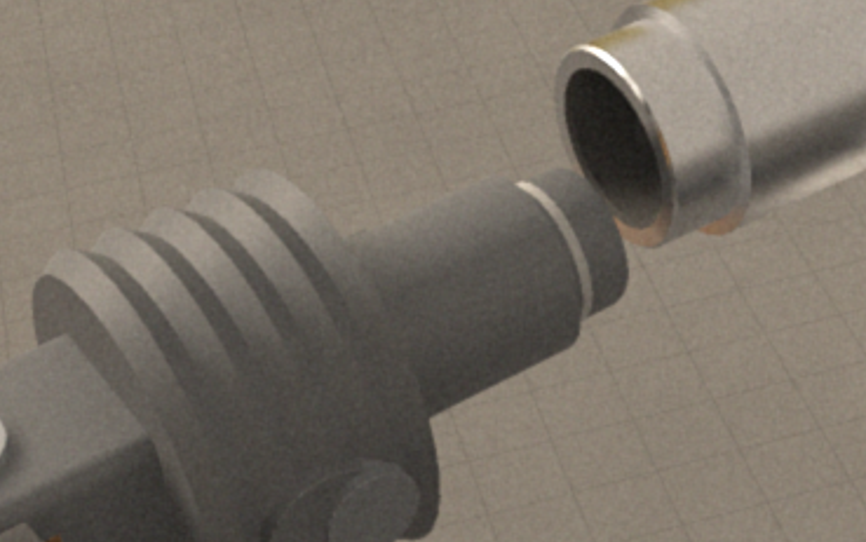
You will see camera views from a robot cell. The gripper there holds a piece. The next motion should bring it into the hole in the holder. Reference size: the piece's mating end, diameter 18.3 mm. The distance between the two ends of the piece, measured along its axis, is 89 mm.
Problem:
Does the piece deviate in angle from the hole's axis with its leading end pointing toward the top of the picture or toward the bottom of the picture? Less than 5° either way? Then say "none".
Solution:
none

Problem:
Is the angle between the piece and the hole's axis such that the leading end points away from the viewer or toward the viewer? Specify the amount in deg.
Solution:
1° away

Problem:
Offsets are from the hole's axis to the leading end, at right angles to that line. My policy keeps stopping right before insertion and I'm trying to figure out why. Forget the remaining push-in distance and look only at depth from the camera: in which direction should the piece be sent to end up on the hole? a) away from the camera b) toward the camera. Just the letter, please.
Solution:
b

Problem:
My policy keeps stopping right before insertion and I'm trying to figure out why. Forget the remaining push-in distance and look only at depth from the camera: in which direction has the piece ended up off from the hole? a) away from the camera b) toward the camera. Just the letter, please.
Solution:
a

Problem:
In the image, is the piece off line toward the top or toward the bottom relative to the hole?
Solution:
Toward the bottom

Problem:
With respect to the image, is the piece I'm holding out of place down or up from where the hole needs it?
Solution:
down

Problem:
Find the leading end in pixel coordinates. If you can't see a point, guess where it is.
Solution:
[586, 234]

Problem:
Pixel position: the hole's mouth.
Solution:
[611, 149]

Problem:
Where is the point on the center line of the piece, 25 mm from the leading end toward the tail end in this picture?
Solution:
[409, 318]

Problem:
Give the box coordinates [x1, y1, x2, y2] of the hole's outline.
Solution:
[567, 73, 658, 224]

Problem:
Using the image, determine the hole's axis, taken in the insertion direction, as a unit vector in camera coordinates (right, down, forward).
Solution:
[0.80, -0.35, 0.48]

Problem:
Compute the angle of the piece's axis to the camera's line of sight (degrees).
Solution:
65

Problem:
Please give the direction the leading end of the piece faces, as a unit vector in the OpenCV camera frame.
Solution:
[0.78, -0.37, 0.50]

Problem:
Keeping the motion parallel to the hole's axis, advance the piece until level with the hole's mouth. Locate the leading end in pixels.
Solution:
[632, 213]

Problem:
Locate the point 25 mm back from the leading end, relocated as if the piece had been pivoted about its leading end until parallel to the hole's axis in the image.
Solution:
[406, 315]
